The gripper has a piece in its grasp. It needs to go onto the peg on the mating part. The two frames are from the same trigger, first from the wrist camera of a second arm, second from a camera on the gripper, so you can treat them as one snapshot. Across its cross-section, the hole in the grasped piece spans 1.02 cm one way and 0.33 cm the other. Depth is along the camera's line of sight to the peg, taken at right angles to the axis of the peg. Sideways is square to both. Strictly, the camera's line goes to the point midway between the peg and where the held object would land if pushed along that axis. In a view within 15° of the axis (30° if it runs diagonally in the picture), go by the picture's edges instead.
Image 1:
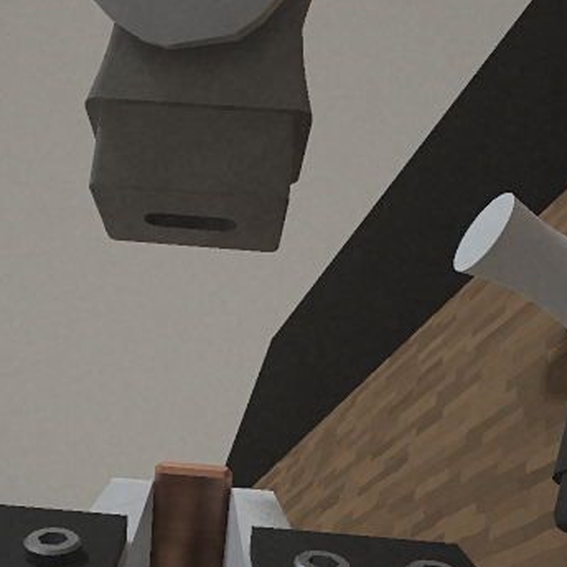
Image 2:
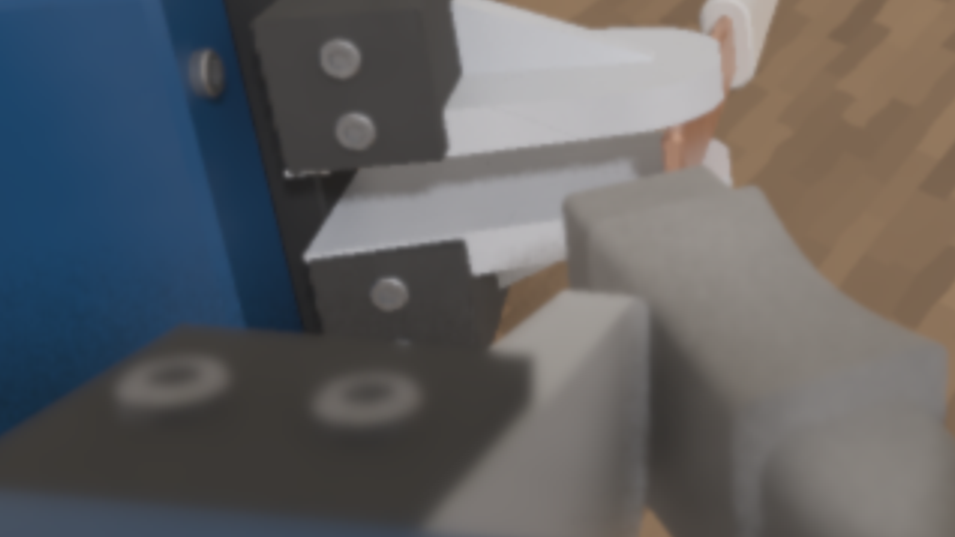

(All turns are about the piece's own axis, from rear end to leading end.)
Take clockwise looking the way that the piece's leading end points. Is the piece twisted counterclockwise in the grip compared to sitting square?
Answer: yes

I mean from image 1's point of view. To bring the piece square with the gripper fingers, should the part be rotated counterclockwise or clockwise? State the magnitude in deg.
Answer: counterclockwise, 4 deg

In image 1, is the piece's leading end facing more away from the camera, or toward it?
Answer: toward
